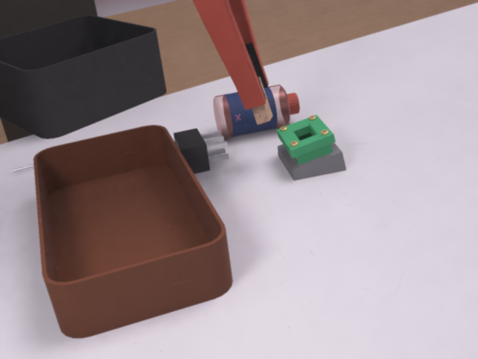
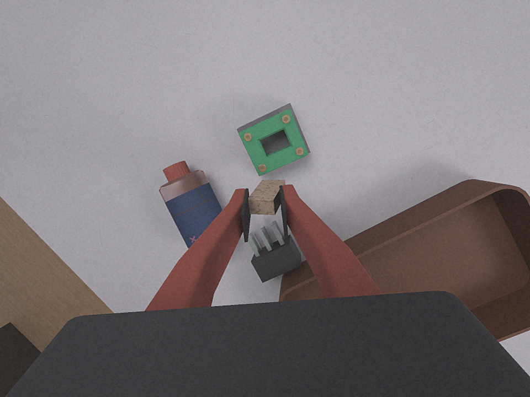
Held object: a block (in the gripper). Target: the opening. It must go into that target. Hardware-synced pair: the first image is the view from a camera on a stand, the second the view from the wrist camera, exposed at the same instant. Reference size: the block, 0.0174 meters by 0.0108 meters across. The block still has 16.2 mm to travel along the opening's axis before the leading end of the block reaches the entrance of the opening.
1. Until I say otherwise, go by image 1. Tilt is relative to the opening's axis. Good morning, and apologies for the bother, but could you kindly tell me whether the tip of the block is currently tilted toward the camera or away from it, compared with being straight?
Toward

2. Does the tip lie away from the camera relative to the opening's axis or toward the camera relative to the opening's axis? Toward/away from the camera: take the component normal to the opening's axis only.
Away

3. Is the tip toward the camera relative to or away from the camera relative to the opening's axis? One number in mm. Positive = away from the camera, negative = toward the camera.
8.1

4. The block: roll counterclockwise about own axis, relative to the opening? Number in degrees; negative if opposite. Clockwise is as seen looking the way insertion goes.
-20
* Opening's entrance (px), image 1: (304, 132)
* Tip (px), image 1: (265, 120)
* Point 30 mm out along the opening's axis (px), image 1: (295, 99)
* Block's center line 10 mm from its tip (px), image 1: (261, 109)
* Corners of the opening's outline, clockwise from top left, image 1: (292, 130), (308, 124), (316, 133), (300, 139)
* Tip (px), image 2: (274, 186)
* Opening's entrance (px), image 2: (275, 143)
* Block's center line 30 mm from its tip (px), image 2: (263, 204)
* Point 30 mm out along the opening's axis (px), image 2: (275, 150)
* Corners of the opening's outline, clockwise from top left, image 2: (259, 140), (283, 129), (291, 146), (266, 157)
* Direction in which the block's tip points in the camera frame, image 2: [0.28, -0.42, 0.86]
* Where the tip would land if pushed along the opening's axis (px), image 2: (274, 180)
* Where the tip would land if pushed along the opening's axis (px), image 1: (270, 137)
